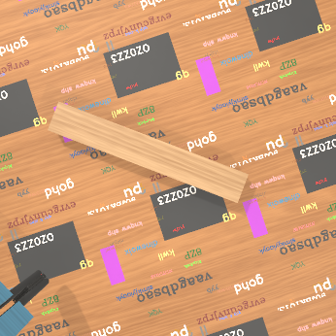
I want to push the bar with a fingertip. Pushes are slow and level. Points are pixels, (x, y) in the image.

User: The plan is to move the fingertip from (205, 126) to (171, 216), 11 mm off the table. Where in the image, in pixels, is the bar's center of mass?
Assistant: (149, 152)

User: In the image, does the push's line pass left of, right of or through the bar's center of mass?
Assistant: Right of it

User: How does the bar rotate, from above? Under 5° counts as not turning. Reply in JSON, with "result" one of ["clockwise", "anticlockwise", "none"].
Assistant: {"result": "clockwise"}
